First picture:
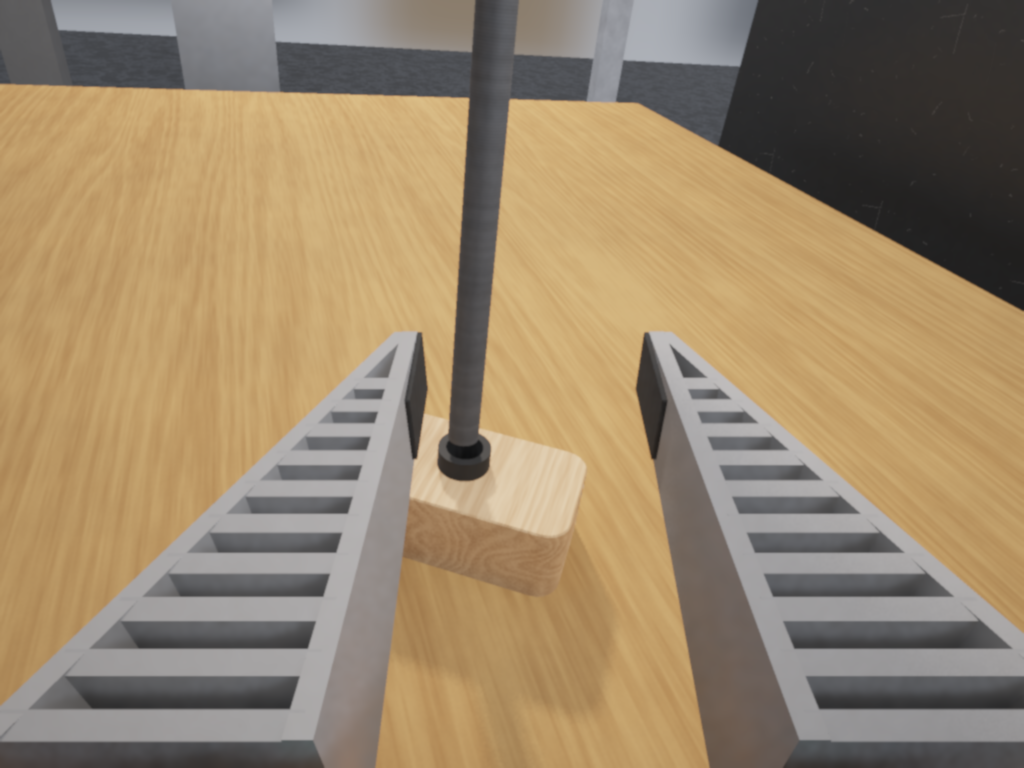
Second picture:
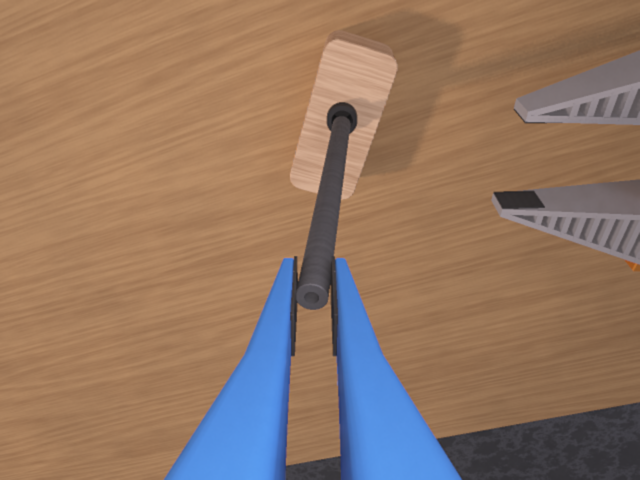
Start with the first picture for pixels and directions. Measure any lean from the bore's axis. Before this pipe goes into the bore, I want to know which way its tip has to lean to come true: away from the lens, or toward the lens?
Away from the lens
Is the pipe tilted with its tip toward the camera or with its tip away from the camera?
It's tilted 3° with its tip toward the camera.
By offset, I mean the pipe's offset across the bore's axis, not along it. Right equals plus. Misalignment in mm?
-0.7 mm
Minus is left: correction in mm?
0.7 mm
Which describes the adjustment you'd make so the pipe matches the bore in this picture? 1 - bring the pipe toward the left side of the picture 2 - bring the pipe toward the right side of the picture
2
